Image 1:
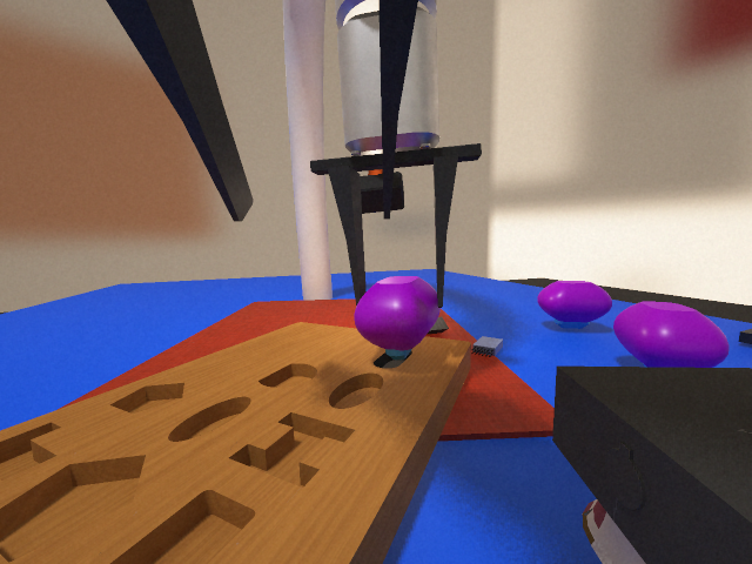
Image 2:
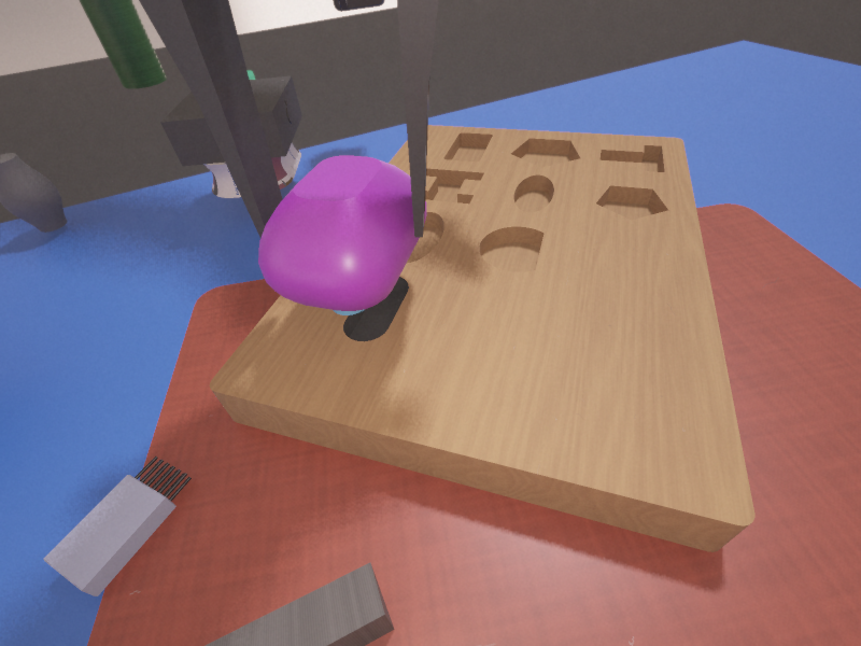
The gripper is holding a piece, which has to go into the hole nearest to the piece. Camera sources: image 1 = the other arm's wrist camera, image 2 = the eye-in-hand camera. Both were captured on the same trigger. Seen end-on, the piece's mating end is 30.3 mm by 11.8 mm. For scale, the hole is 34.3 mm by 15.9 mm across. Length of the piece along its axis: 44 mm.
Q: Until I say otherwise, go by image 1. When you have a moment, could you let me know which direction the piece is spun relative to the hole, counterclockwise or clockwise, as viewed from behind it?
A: Counterclockwise
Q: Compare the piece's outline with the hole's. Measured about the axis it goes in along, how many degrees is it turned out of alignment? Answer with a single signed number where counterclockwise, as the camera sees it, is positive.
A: +3 degrees
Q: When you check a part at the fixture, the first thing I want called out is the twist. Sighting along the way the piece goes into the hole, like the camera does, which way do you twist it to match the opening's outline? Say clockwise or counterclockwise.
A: clockwise
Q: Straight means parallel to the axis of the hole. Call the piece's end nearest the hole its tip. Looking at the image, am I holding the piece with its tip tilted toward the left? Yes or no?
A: No
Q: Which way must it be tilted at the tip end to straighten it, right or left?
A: left
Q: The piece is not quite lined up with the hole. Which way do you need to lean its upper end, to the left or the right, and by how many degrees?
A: To the right, 2°
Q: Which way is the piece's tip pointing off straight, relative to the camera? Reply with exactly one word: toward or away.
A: away
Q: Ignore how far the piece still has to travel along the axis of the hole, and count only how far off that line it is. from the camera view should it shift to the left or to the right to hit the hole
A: to the left
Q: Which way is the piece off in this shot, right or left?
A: It's off to the right.
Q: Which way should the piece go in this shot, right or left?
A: It should go left.
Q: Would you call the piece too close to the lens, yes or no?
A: Yes
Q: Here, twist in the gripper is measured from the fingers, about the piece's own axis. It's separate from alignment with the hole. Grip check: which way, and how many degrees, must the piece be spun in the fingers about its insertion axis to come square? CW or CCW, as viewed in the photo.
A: CCW 14°
